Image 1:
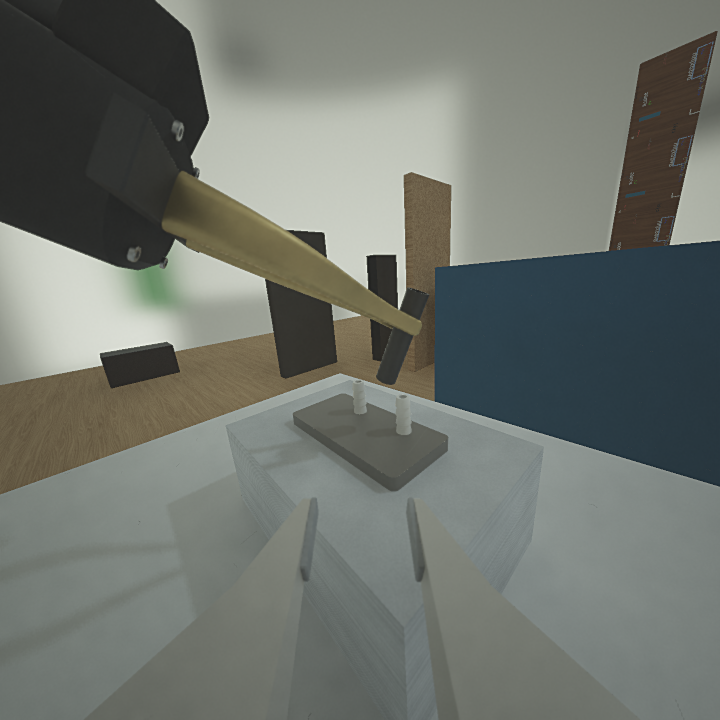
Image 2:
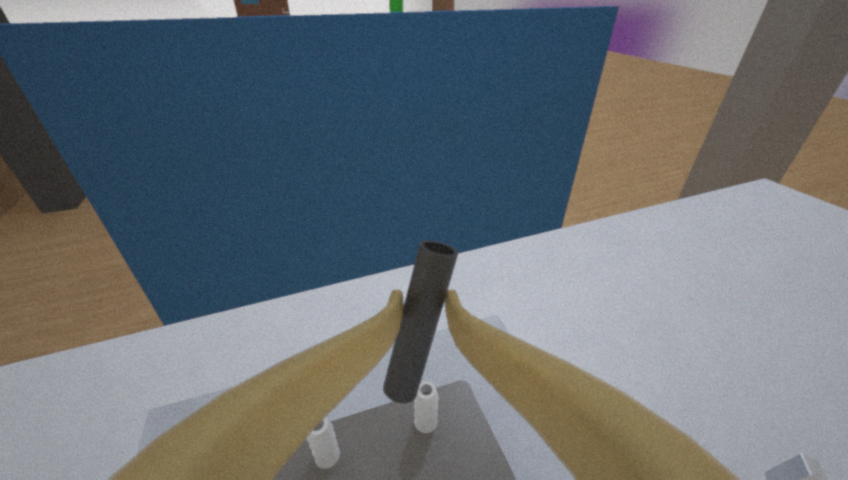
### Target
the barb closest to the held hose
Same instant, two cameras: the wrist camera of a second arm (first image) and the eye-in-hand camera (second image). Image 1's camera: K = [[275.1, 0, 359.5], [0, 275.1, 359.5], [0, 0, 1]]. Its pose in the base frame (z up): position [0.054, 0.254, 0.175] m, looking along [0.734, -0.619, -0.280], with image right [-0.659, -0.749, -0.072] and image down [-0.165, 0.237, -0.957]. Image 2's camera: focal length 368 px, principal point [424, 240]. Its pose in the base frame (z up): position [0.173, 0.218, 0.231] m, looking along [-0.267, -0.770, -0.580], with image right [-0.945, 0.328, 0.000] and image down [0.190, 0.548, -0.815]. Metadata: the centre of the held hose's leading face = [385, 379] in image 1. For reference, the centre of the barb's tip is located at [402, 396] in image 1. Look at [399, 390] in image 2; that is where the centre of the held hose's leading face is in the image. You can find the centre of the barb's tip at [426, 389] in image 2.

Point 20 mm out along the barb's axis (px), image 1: [401, 362]
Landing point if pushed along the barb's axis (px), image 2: [400, 405]
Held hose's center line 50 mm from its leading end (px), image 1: [416, 294]
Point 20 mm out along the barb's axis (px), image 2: [426, 354]
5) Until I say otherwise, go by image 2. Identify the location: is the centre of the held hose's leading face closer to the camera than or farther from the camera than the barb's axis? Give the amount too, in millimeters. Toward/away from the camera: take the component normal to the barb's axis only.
Closer, 5 mm
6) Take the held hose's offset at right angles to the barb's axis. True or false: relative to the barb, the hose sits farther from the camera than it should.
False
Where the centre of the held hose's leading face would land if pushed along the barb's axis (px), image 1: [386, 393]
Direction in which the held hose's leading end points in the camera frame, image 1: [-0.28, 0.88, 0.38]
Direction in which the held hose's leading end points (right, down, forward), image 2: [-0.24, 0.92, 0.31]
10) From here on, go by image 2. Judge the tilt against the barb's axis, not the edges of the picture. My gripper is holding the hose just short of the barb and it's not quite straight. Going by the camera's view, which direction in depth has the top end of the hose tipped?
Away from the camera
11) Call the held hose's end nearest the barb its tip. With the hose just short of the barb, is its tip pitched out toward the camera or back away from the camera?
Out toward the camera
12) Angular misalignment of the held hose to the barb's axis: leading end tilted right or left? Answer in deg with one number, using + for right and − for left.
-15
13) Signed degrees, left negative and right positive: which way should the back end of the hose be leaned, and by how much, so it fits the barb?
-15°
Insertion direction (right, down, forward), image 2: [0.00, 0.81, 0.58]
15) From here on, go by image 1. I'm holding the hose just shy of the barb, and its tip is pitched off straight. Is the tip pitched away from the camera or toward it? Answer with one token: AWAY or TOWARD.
AWAY
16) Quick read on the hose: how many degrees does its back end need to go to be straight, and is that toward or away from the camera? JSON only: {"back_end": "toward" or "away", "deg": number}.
{"back_end": "away", "deg": 5}
